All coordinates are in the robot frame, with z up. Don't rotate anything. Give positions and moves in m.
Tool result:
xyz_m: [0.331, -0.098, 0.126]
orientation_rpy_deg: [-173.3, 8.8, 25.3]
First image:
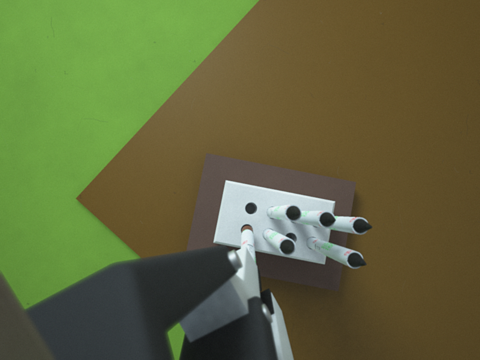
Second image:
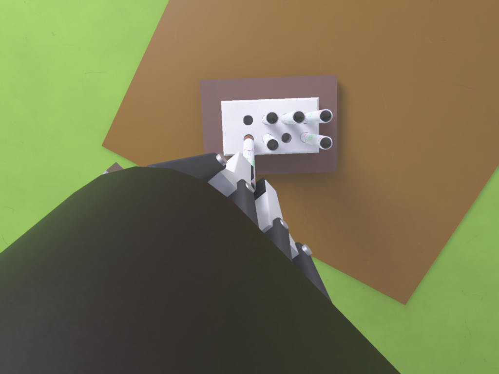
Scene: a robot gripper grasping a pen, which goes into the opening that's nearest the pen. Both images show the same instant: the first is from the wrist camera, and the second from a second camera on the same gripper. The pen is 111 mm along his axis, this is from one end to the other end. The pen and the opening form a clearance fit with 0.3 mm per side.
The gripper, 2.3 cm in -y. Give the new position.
[0.331, -0.121, 0.126]
